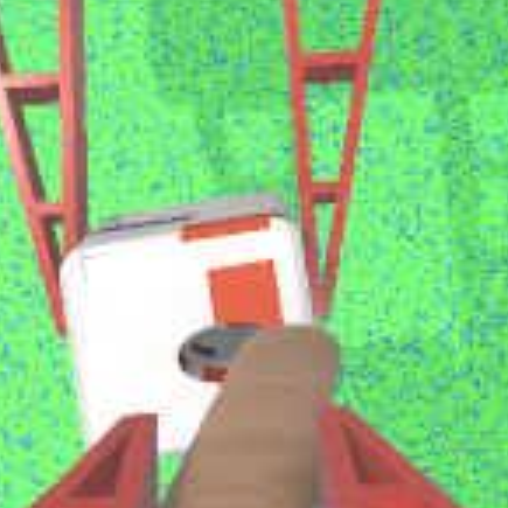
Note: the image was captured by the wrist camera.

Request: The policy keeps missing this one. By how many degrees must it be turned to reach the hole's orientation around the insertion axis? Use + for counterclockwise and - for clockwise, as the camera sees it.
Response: 3°
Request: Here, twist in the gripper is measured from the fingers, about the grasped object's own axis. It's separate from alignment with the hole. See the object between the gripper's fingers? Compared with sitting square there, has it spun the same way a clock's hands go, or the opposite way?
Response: It has spun the opposite way to a clock's hands, by 4°.
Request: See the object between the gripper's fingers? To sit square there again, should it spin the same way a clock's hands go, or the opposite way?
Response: It should spin the same way as a clock's hands, by 4°.
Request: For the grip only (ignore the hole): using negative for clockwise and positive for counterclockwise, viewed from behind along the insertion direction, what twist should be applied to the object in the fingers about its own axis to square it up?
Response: -4°
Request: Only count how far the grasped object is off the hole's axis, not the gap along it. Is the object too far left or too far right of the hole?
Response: right
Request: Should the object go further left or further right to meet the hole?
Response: left
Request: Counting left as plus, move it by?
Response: 11 mm
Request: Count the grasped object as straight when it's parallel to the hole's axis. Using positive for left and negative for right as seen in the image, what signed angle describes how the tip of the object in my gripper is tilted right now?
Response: -8°
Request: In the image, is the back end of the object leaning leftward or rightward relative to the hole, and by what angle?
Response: Leftward, 8°
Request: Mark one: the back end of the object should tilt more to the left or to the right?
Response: right
